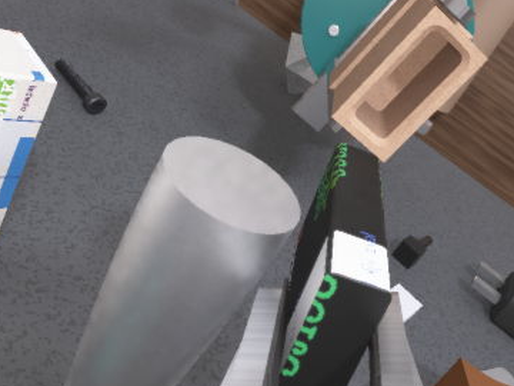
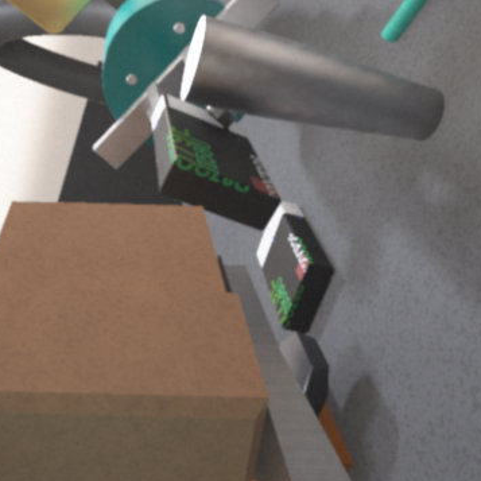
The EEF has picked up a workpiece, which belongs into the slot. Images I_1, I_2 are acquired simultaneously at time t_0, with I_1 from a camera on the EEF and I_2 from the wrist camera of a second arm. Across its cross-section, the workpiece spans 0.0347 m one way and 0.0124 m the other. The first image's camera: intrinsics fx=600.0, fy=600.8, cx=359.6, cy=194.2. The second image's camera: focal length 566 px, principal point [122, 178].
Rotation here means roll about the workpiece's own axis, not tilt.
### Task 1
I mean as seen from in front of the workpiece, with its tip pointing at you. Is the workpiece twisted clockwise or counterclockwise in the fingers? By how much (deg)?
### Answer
19.7° counterclockwise
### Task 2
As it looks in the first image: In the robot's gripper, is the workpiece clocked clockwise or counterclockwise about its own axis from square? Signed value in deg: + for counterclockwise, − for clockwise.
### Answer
-19.7
